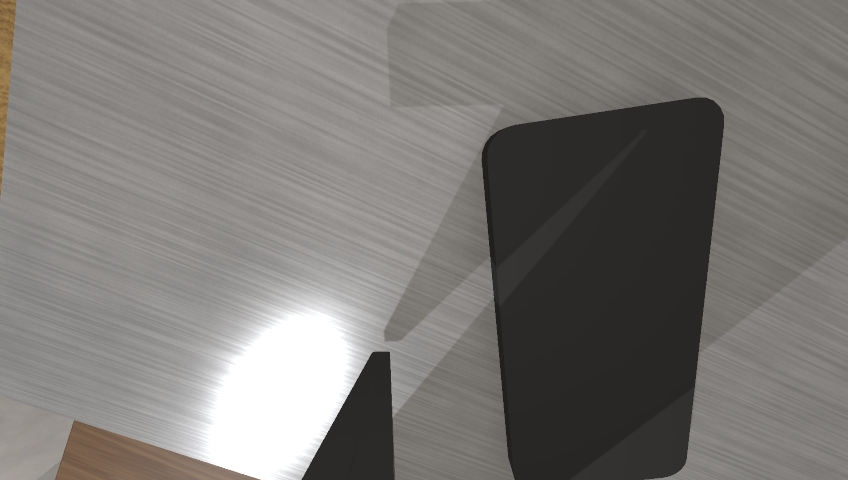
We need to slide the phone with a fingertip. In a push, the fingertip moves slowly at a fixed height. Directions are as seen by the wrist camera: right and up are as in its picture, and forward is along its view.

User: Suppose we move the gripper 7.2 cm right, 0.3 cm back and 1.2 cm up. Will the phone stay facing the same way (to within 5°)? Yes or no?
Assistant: Yes
